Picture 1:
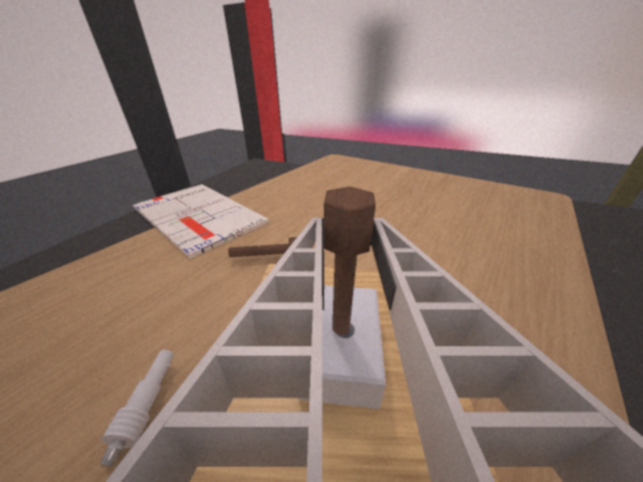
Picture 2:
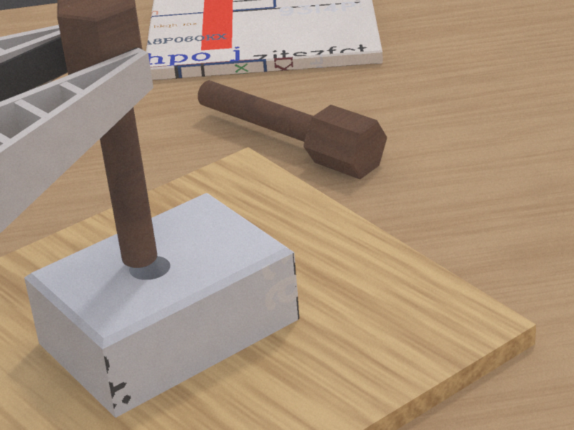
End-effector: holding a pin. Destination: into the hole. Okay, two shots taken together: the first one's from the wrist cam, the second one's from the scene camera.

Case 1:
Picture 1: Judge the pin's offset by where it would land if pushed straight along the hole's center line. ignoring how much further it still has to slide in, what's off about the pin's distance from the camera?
it's too close

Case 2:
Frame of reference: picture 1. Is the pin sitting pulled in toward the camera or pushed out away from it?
Pulled in toward the camera, 1.3 mm.

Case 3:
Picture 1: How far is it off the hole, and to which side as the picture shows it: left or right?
1.9 mm to the left

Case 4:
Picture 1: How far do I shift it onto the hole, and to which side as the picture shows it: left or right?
1.9 mm to the right
